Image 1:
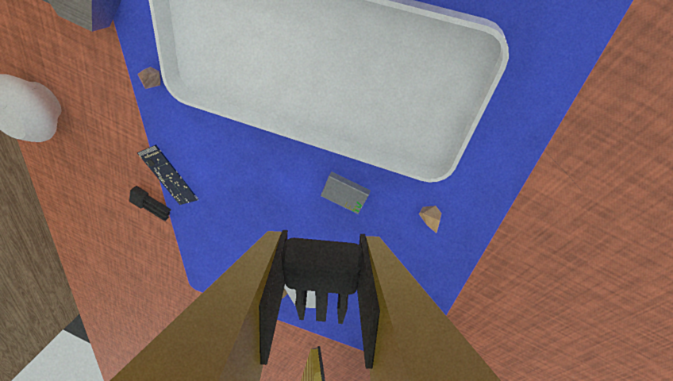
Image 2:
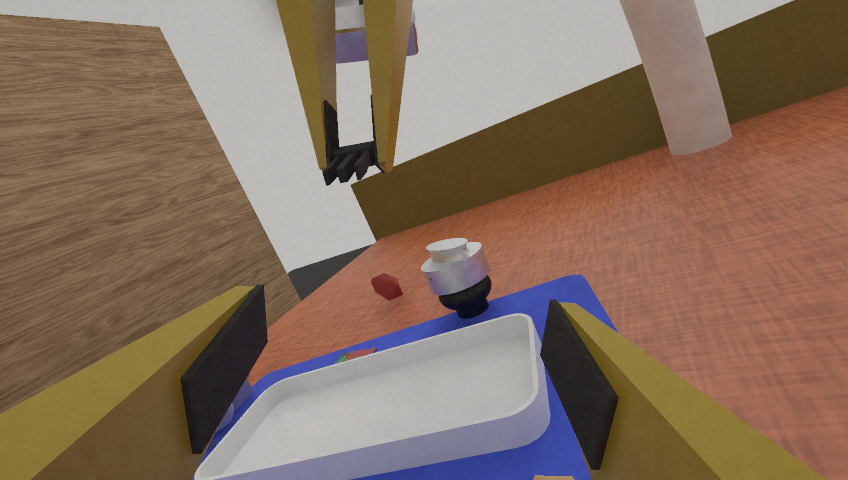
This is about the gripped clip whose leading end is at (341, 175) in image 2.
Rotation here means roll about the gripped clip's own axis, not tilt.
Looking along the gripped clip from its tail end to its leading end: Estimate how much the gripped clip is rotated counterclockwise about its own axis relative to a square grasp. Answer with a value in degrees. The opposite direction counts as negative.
-3.6

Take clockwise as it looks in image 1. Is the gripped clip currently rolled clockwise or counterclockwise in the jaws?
clockwise

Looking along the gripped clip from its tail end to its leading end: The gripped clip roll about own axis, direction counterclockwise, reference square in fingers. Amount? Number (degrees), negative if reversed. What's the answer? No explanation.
-3.6
